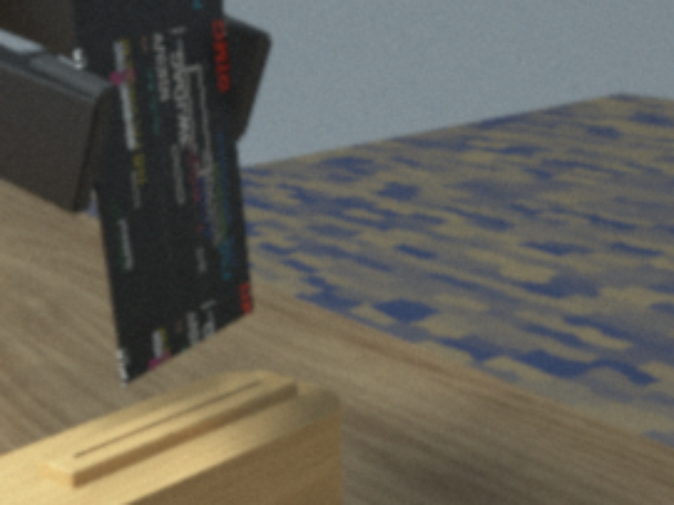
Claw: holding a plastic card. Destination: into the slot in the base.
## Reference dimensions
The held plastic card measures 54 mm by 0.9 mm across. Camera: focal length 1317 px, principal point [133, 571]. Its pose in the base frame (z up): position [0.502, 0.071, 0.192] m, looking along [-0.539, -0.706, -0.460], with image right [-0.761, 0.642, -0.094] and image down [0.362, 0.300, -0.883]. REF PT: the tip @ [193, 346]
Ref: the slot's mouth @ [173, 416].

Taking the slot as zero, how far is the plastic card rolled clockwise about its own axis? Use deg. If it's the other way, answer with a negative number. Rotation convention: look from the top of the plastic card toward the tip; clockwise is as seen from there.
-18
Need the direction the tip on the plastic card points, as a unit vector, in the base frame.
[0.01, 0.08, -1.00]
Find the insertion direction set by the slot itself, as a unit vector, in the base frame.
[0.00, 0.00, -1.00]
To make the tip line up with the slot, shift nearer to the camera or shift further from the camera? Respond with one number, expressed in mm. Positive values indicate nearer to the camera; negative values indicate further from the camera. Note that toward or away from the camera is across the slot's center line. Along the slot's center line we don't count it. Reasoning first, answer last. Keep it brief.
Tip at [193, 346], slot at [173, 416]
Gap along the axis ≈ 16.7 mm
Pushed straight in, it lands at [198, 421]
Its miss has a component of 6.7 px nearer to the camera
Scale that way ≈ 1.68 px/mm
Offset = 6.7 / 1.68 = 4.0 mm
Final answer: -4.0
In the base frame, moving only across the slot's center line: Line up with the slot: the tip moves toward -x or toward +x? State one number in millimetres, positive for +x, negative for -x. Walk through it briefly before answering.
Move to the right ≈ -5.4 mm, along [-0.76, 0.65, 0.00]
Move further from the camera ≈ 4.0 mm, along [-0.65, -0.76, 0.00]
x: -5.4 × -0.76 + 4.0 × -0.65 = 1.5 mm
Final answer: 1.5
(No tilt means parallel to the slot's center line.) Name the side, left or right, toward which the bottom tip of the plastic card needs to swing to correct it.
left
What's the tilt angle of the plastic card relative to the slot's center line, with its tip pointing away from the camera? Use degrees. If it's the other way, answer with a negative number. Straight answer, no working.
-4
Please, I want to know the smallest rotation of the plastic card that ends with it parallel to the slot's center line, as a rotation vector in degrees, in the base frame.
[-4, 0, 0]
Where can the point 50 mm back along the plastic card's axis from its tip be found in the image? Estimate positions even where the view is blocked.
[162, 92]
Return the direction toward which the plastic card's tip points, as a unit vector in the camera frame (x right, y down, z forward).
[0.14, 0.91, 0.40]
